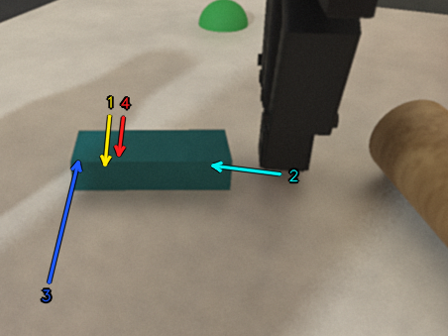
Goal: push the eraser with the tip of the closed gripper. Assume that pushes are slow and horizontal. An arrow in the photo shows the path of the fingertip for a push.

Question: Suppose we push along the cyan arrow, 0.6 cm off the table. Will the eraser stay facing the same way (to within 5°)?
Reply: Yes
